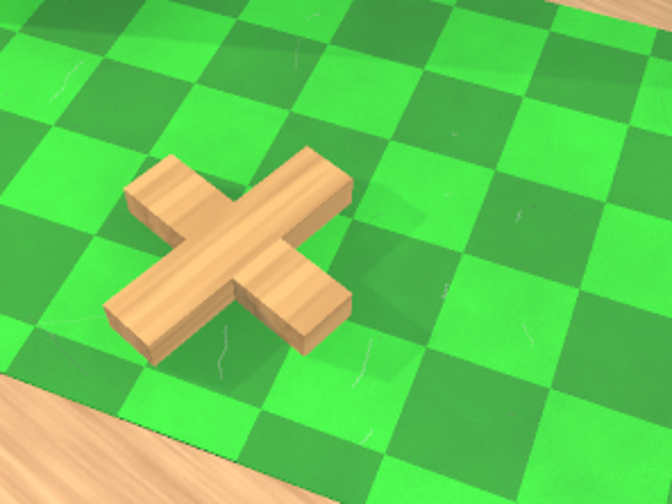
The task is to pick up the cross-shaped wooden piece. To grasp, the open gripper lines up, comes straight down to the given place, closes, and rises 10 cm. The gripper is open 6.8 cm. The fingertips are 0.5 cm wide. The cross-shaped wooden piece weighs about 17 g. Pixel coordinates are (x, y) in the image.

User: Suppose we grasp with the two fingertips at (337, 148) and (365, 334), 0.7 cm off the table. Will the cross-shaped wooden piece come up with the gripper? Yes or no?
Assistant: No
